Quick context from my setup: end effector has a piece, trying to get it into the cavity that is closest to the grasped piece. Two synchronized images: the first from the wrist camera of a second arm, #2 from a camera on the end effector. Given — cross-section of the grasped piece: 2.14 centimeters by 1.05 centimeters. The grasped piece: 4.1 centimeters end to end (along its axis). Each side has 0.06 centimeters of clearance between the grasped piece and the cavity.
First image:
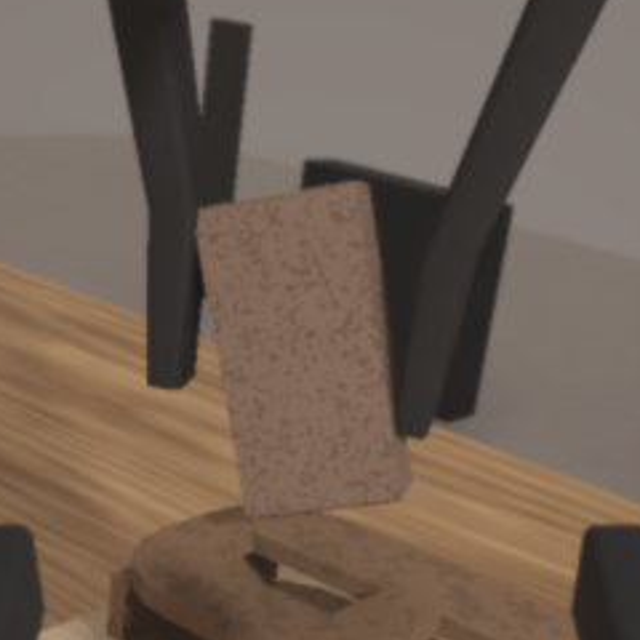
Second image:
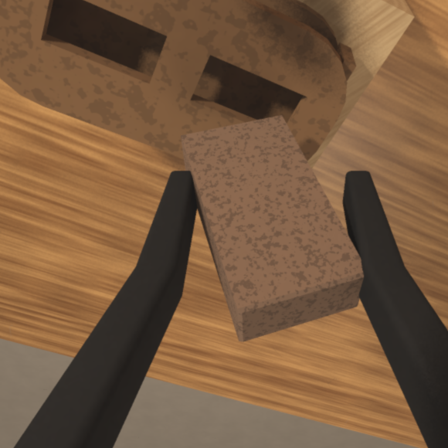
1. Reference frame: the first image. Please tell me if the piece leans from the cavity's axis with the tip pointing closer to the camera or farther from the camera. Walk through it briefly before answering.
If it were straight, the piece would be seen about 68° from end-on
It's seen about 79° from end-on
Its rear end leans 79 - 68 = 11° farther from the camera, so its tip points closer to the camera
Final answer: closer
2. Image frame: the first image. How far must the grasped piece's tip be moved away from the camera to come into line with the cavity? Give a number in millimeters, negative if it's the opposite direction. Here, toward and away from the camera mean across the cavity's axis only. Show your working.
The first image: tip at (331, 503), cavity at (290, 571)
The second image: tip at (232, 142), cavity at (248, 98)
Let g be the gap along the axis, d the offset away from the first image's camera, and s the offset to the right in the first image
s ≈ 4.1 mm
In the first image it looks 9.9 mm out along the axis: 0.91 g + 0.42 d - 0.01 s = 9.9
In the second image it looks 9.4 mm out along the axis: 0.5 g + 0.84 d + 0.21 s = 9.4
Solving: g = 8.6 mm, d = 5.1 mm
Final answer: -5.1
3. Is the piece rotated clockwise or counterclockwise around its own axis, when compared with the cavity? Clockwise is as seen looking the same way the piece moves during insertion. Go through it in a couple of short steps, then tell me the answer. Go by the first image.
Across its tip, its midline runs from (260, 511) to (404, 494)
Matched to the cavity, that would run from (275, 504) to (391, 502)
So it's rolled about 26° counterclockwise
Final answer: counterclockwise
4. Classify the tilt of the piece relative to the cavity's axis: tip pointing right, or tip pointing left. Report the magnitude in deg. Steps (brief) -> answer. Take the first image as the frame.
Tip at (331, 503)
30 mm back along its center line: (295, 282)
If it were straight, that would be at (363, 287)
The difference has a component of 68.9 px left
At about 7.71 px/mm, that's 68.9 / 7.71 = 8.9 mm
Its rear end leans asin(8.9 / 30) = 17° that way, so its tip points right
Final answer: right, 17°
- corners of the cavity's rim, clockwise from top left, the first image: (199, 553), (255, 532), (383, 589), (330, 614)
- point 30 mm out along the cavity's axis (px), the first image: (320, 358)
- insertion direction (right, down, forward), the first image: [-0.13, 0.91, 0.40]
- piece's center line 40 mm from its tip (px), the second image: (300, 302)
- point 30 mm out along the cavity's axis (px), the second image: (242, 186)
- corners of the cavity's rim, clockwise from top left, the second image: (210, 54), (307, 96), (282, 137), (190, 100)
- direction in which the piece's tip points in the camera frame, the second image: [-0.32, -0.69, 0.65]
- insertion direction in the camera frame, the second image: [0.00, -0.63, 0.78]
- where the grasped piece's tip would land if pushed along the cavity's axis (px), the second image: (234, 120)
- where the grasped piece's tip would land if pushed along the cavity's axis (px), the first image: (322, 560)
